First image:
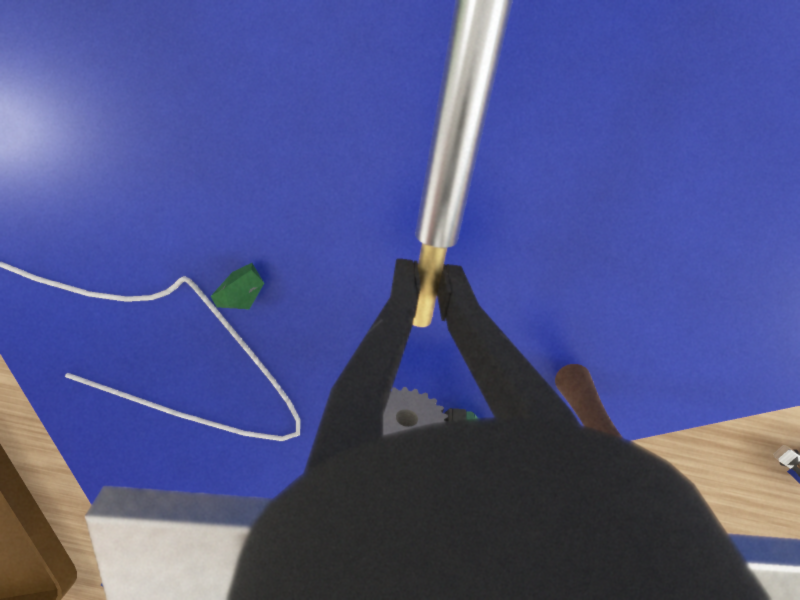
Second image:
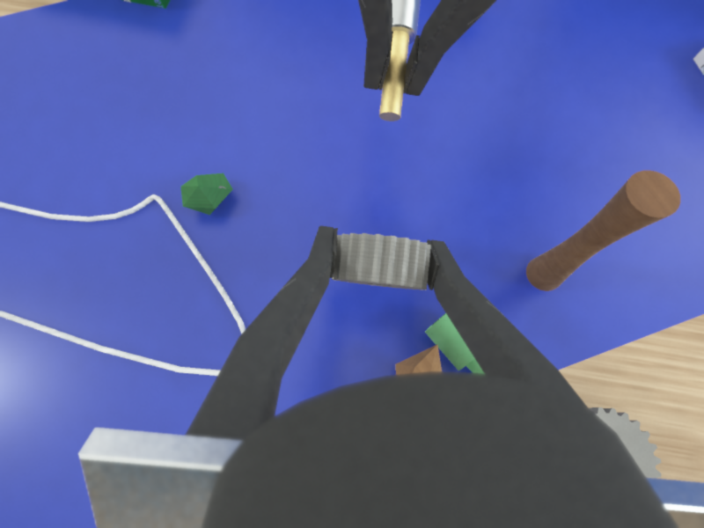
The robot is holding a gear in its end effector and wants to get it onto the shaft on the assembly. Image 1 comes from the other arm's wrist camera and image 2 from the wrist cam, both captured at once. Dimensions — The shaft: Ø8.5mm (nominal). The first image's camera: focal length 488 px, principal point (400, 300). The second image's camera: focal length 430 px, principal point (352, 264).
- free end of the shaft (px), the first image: (419, 319)
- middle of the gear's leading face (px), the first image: (406, 417)
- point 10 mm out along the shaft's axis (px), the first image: (415, 341)
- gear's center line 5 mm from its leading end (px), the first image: (405, 425)
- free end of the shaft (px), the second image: (389, 116)
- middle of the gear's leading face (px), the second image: (383, 241)
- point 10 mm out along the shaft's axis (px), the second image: (387, 141)
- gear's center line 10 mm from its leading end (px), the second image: (380, 267)
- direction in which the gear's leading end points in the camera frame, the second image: [0.11, -0.99, 0.08]
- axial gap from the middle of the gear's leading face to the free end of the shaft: 49.9 mm
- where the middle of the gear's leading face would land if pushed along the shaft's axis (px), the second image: (397, 115)
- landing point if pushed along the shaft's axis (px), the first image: (427, 323)
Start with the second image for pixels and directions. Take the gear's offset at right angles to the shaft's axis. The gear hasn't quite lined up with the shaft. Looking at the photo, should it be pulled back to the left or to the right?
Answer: It should be pulled back to the left.
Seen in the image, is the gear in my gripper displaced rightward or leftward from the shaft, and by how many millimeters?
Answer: Rightward, 2.8 mm
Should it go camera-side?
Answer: No.
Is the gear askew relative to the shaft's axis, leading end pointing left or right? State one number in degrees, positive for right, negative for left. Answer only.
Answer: 0
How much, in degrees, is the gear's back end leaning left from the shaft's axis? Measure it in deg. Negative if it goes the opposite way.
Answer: 0
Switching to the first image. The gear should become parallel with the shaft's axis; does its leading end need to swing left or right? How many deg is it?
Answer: 0°
